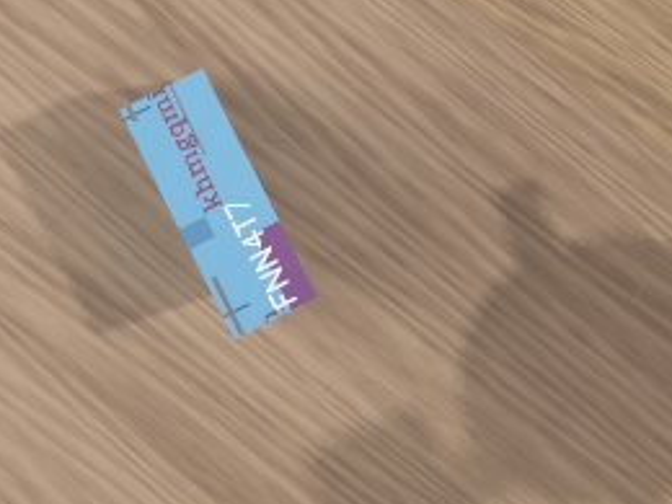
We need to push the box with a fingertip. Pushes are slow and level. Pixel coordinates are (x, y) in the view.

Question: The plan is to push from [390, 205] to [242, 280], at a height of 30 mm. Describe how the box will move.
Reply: It slides, and turns clockwise by about 25° (seen from above).
